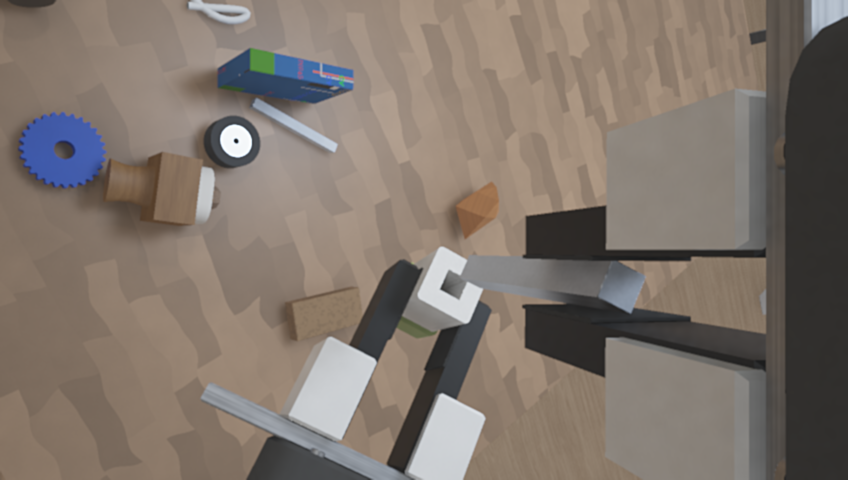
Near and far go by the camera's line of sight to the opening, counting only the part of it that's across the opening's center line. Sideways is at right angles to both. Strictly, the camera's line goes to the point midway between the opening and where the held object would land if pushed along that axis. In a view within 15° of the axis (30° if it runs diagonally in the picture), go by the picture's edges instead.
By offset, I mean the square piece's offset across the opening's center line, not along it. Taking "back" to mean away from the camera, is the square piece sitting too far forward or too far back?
too far forward
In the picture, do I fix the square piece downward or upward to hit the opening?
Fix it downward in the picture.
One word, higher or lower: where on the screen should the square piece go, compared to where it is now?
lower
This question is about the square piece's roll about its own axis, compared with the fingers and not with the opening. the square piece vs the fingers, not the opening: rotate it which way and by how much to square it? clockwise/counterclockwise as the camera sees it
counterclockwise, 25°
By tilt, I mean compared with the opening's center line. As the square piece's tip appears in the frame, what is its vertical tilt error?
Tip tilted up
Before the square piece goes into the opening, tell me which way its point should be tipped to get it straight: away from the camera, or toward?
Toward
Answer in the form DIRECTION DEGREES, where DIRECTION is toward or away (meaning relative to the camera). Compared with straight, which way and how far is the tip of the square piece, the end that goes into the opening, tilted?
away 8
